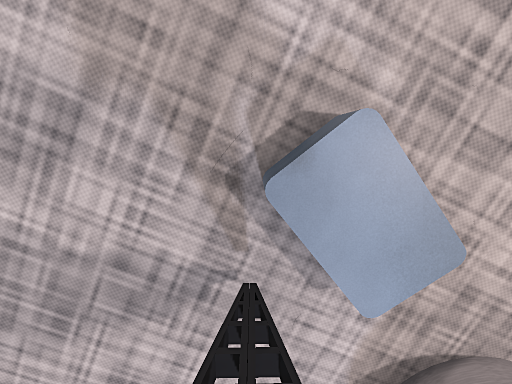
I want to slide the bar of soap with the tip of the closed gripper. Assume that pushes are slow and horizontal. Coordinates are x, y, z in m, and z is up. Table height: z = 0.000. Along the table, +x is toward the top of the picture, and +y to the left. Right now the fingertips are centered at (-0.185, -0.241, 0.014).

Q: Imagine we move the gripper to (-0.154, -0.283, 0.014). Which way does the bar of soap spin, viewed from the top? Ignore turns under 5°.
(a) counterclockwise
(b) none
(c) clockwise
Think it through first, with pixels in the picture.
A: The push goes from (249, 287) to (330, 234).
In the picture, it goes mostly right.
The center of mass is at (356, 215).
The push's line passes through the center of mass.
Pushing right, through the center of mass, slides it with almost no turn.
Answer: b

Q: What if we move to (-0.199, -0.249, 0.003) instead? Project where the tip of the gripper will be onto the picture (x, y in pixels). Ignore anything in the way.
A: (263, 297)

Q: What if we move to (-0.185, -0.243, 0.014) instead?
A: (253, 287)

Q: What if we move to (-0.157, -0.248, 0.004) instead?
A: (261, 232)

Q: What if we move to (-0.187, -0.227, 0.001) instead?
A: (226, 277)

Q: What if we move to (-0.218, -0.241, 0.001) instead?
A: (250, 321)
